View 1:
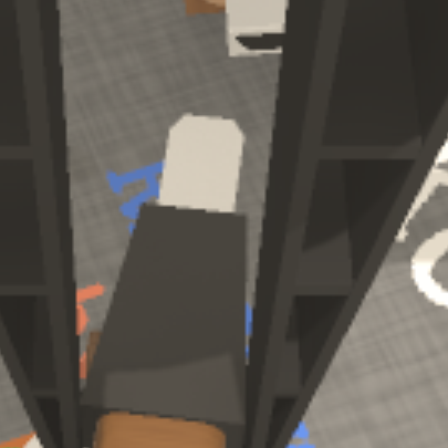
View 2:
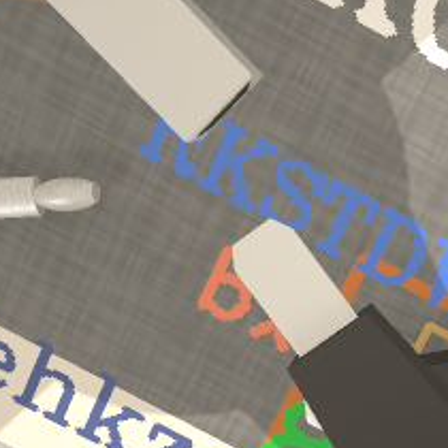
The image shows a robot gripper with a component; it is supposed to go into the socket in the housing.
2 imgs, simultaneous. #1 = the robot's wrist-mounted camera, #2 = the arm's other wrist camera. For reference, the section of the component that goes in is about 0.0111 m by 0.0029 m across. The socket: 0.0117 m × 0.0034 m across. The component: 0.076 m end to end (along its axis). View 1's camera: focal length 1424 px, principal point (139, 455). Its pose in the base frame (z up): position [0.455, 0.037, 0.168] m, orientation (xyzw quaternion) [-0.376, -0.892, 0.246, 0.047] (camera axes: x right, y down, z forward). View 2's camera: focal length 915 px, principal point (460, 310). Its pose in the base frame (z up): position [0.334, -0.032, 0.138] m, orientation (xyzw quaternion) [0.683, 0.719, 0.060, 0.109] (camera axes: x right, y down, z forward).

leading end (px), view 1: (209, 121)
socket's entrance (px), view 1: (273, 41)
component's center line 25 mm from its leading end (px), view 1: (188, 256)
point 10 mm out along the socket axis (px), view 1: (276, 89)
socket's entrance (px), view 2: (226, 109)
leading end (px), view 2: (252, 231)
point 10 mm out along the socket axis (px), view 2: (274, 159)
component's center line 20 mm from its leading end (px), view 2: (330, 336)
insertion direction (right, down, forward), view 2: [-0.68, -0.72, -0.12]
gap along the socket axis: 0.0152 m
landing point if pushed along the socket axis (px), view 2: (180, 158)
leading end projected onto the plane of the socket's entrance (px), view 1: (207, 46)

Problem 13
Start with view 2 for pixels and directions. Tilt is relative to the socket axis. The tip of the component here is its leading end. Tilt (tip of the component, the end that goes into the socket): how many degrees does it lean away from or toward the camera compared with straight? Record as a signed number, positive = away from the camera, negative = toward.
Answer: -3°

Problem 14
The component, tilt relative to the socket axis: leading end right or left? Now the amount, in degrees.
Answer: 8° right

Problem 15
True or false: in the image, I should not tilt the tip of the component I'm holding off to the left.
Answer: False

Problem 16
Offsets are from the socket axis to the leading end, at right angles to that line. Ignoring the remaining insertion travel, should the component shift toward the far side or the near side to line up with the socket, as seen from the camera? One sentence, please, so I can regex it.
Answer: It should shift toward the near side.

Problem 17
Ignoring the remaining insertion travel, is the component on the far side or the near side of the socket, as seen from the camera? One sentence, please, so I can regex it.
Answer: It is on the far side.
